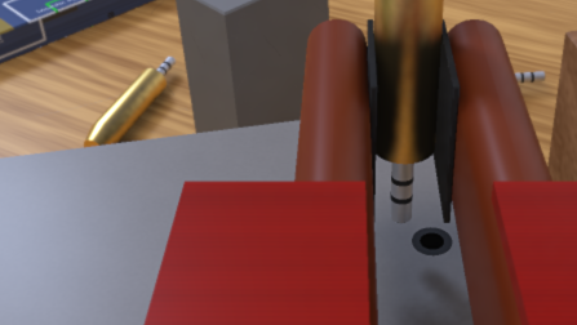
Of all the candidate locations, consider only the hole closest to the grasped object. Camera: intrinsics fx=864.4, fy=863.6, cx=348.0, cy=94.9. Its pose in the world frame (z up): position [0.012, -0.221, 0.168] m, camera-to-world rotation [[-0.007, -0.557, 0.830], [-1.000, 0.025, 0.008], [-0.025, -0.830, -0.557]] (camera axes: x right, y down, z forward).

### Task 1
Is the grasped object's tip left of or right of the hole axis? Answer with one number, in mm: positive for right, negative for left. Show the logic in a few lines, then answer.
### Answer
Lower end at (400, 218), hole at (432, 241)
Gap along the axis ≈ 6.3 mm
Pushed straight in, it lands at (400, 247)
Its miss has a component of 31.4 px left
Scale that way ≈ 6.01 px/mm
Offset = 31.4 / 6.01 = 5.2 mm
Answer: -5.2
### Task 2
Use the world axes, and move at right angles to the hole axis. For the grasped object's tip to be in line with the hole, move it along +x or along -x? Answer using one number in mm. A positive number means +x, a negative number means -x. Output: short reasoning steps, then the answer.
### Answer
Move right ≈ 5.2 mm, along [-0.09, -1.00, 0.00]
Move farther from the camera ≈ 1.7 mm, along [1.00, -0.09, 0.00]
x: 5.2 × -0.09 + 1.7 × 1.0 = 1.2 mm
Answer: 1.2
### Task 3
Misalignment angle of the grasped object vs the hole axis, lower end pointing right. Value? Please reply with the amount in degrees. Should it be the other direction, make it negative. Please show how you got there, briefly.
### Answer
Lower end at (400, 218)
30 mm back along its center line: (407, 54)
If it were straight, that would be at (402, 61)
The difference has a component of 4.0 px right
At about 6.96 px/mm, that's 4.0 / 6.96 = 0.6 mm
Its upper end leans asin(0.6 / 30) = 1° that way, so its lower end points left
Answer: -1
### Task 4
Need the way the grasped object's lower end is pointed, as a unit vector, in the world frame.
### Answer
[-0.07, 0.03, -1.00]
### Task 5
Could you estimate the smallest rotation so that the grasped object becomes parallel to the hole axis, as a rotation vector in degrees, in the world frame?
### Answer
[-1, -4, 0]
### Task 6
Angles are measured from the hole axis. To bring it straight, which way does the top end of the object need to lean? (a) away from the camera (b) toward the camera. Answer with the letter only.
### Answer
b
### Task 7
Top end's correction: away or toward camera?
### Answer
toward
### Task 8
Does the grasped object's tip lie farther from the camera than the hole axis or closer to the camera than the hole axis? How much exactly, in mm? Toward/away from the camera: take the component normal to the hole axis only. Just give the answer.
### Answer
1.7 mm closer
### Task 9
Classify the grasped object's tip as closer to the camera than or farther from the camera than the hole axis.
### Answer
Closer
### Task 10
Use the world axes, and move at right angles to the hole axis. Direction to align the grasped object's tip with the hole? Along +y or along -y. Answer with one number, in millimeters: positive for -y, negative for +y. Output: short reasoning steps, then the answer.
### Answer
Move right ≈ 5.2 mm, along [-0.09, -1.00, 0.00]
Move farther from the camera ≈ 1.7 mm, along [1.00, -0.09, 0.00]
y: 5.2 × -1.0 + 1.7 × -0.09 = -5.4 mm
Answer: 5.4
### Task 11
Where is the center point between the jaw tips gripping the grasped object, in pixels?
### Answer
(403, 83)
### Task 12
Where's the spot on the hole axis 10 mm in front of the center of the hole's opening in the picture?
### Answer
(433, 195)
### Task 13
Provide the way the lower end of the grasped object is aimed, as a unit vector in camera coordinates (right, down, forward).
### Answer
[0.00, 0.87, 0.50]
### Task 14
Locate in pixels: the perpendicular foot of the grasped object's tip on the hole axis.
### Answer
(433, 212)
